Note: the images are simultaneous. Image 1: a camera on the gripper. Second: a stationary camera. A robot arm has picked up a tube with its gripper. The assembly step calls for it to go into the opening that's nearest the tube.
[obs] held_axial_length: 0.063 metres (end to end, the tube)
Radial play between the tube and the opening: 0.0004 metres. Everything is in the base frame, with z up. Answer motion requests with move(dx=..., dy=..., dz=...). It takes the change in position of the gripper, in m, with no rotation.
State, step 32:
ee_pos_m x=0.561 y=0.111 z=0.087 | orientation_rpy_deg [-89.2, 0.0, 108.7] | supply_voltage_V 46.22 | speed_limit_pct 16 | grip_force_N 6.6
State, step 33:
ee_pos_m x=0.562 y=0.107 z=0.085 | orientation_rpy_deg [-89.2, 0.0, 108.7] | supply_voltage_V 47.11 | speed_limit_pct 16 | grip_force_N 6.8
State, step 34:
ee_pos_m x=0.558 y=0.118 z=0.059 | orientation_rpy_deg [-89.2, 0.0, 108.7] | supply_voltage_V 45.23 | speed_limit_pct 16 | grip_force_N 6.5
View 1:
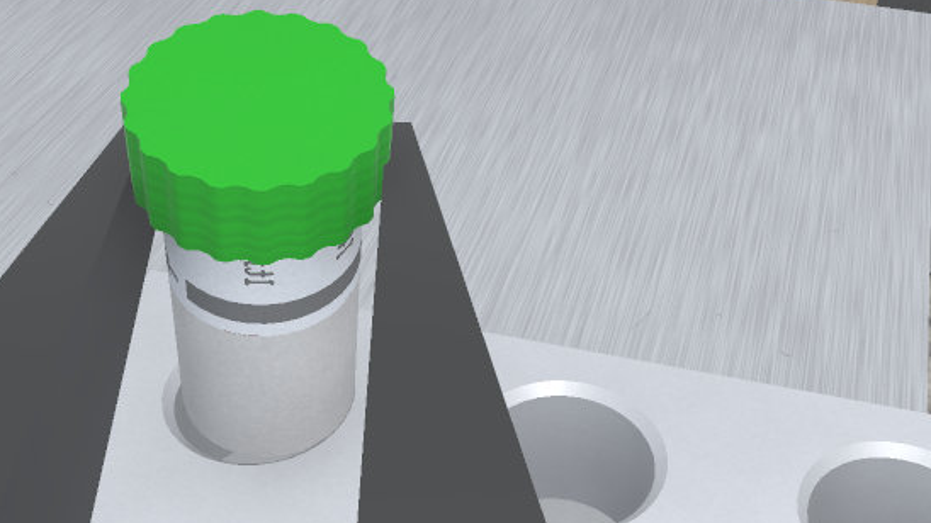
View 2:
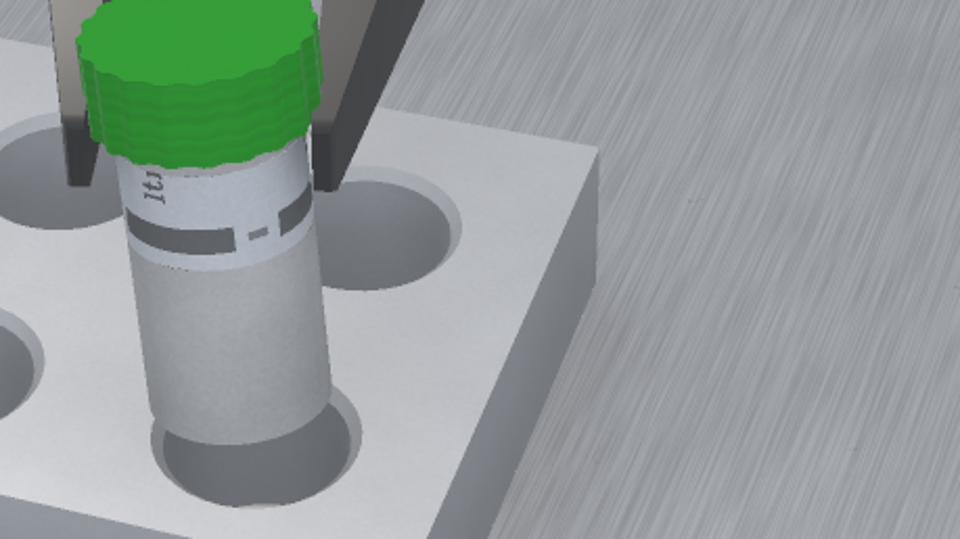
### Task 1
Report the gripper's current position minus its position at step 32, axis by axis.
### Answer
x=-0.003 y=0.007 z=-0.028

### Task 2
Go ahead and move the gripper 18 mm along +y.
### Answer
move(dx=0.000, dy=0.018, dz=0.000)

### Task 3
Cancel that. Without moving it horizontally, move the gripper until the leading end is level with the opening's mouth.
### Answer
move(dx=0.000, dy=0.000, dz=-0.004)
